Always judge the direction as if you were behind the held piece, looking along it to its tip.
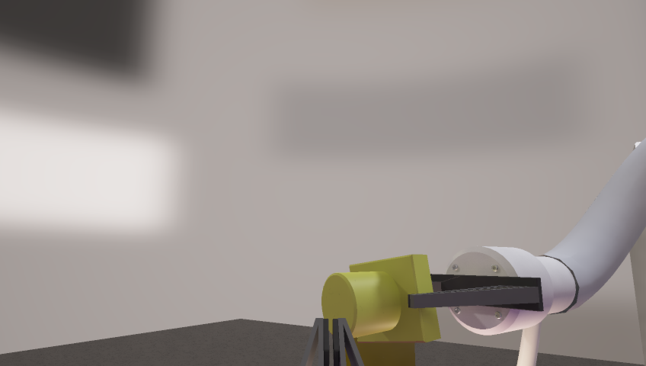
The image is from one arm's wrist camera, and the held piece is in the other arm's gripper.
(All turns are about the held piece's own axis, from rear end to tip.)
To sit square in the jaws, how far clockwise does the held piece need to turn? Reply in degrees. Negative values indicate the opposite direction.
-8

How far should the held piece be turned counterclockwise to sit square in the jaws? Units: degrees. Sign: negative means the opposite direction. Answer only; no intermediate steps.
+8
